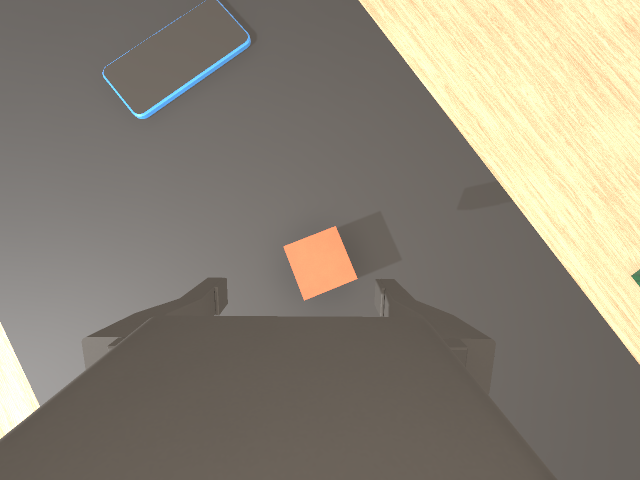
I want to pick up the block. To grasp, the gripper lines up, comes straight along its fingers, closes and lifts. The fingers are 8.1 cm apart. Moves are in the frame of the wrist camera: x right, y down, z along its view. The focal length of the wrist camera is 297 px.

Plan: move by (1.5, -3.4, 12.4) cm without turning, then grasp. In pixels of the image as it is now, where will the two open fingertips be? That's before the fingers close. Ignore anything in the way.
(283, 233) and (366, 234)

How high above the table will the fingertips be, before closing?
2.8 cm

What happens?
It slips out as the fingers close.

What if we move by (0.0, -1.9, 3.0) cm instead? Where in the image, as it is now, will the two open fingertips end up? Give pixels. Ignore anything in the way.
(241, 253) and (366, 254)

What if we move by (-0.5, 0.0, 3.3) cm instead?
(234, 282) and (357, 283)

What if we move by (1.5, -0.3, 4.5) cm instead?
(269, 275) and (384, 276)
